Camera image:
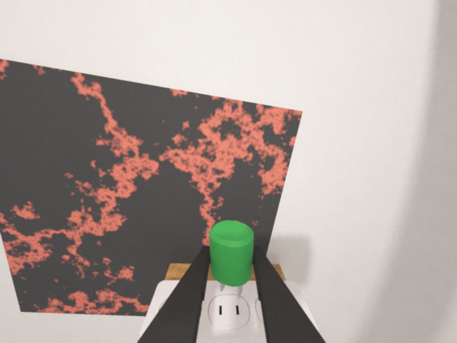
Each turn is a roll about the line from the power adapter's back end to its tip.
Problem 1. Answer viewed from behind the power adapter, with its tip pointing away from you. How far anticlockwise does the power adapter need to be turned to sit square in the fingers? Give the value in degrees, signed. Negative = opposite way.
22

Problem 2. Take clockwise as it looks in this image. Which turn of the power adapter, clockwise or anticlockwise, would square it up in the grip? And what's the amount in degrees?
Anticlockwise, 22°
